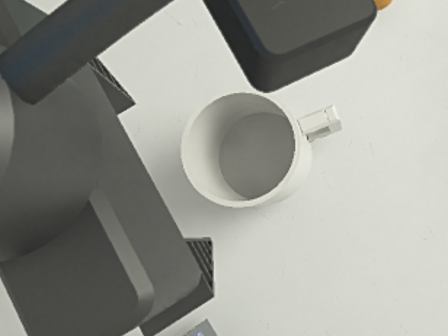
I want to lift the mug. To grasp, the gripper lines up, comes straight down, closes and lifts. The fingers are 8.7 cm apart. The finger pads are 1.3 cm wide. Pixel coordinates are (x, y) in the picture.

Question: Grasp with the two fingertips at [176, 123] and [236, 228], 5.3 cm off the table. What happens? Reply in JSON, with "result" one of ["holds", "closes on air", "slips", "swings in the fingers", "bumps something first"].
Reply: {"result": "slips"}
